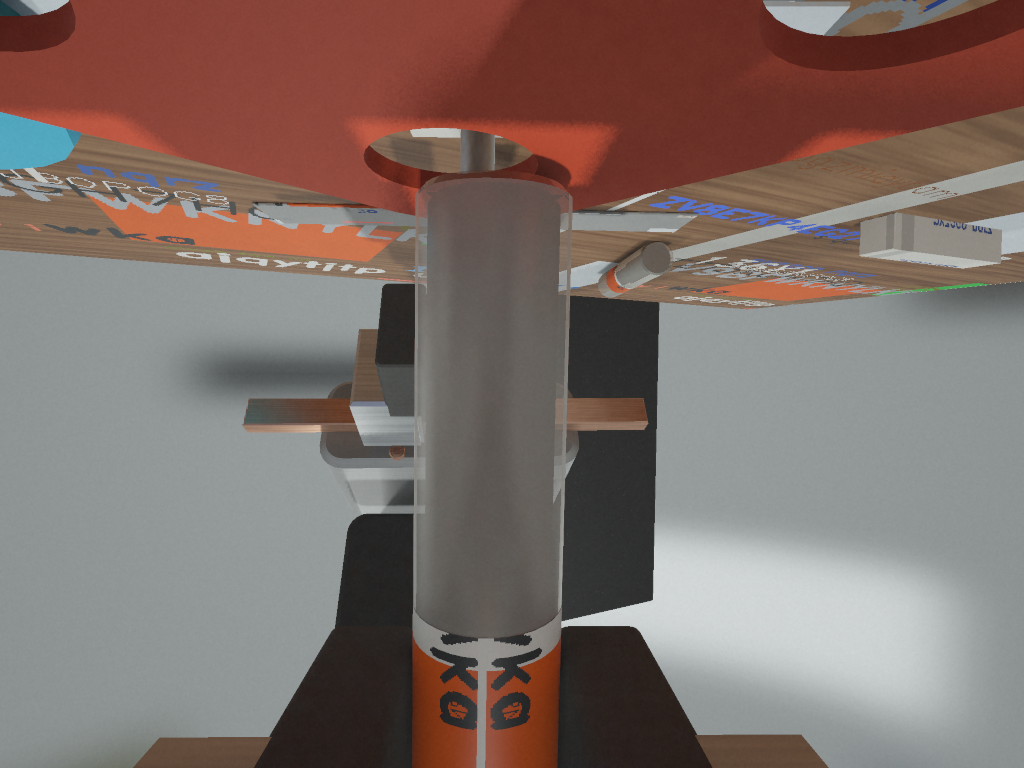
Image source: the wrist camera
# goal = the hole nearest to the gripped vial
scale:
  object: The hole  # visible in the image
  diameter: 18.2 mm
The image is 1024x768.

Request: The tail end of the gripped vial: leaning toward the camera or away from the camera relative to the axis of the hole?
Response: Away
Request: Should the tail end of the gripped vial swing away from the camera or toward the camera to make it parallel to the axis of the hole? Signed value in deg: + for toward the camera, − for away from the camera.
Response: 2.9
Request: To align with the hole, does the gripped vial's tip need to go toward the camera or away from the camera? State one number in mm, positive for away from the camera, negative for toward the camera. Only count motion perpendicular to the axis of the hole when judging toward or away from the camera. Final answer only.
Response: -2.6
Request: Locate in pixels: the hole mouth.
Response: (452, 165)
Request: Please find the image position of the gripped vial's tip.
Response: (494, 191)
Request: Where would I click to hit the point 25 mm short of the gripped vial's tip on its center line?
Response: (490, 414)
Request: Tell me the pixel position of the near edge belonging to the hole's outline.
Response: (448, 128)
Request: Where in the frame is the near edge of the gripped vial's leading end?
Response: (497, 169)
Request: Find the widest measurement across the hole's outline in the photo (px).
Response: 174
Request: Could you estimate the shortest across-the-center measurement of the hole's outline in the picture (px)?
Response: 64
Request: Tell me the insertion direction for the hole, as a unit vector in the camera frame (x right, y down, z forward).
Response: [0.01, -1.00, -0.03]
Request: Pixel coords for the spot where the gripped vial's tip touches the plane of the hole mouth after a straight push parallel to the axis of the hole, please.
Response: (494, 175)
